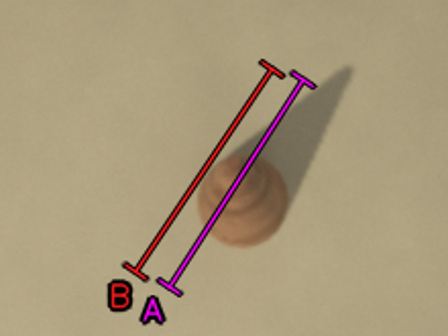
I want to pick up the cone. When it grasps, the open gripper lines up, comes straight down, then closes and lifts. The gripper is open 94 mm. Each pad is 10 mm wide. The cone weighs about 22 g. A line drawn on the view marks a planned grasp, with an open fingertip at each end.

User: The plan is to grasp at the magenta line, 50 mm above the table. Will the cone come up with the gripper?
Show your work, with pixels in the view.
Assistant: Open fingertips: (169, 287) and (303, 79)
Way in: clear.
The fingers overlap it by 19 mm from their tips.
Width at the pads: 14 mm
Once gripped, the pads press on it about 15° from head-on.
Weight: about 22 g
Center of mass: (240, 190), 2 mm horizontally from the middle of where it's gripped
The pads can hold that.
Answer: Yes.
